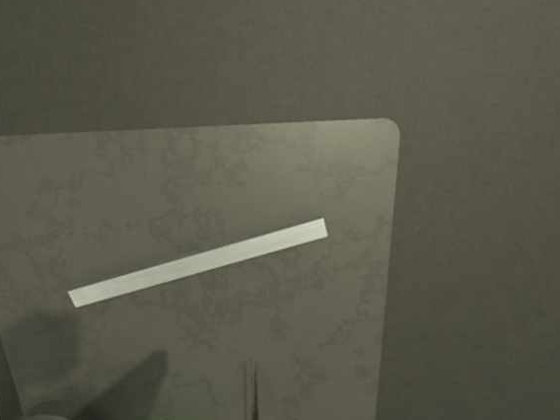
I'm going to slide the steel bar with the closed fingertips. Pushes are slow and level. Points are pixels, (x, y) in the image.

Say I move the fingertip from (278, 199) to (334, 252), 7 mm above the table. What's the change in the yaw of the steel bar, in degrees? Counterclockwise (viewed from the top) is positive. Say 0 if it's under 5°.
-14
